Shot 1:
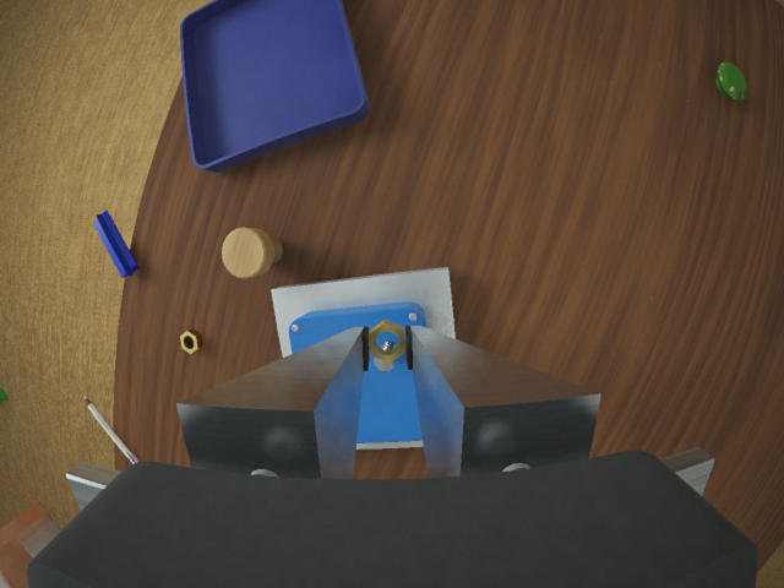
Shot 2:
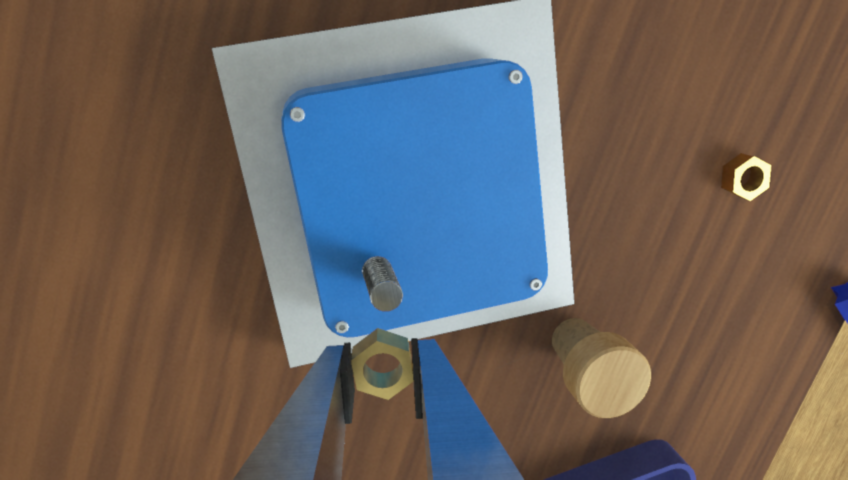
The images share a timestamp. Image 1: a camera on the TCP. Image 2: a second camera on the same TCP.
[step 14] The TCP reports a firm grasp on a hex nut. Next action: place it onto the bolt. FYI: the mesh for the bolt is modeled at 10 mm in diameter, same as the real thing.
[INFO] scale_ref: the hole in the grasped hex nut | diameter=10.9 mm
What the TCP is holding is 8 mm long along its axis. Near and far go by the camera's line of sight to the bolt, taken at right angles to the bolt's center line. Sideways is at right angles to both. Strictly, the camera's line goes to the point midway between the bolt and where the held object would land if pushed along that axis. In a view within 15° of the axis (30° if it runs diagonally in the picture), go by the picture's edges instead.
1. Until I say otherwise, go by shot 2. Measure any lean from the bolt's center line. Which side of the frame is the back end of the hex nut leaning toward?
Left
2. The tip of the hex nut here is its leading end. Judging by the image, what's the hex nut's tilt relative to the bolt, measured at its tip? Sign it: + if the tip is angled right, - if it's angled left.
7.8°
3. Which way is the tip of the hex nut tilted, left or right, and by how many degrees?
Right, 7.8 degrees
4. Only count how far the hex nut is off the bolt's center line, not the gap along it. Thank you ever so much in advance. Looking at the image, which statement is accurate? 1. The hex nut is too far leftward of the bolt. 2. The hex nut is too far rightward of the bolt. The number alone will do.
1
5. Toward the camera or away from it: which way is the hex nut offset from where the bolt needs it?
Away
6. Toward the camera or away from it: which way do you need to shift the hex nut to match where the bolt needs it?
Toward
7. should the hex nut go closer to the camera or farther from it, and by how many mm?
closer to the camera, 14 mm
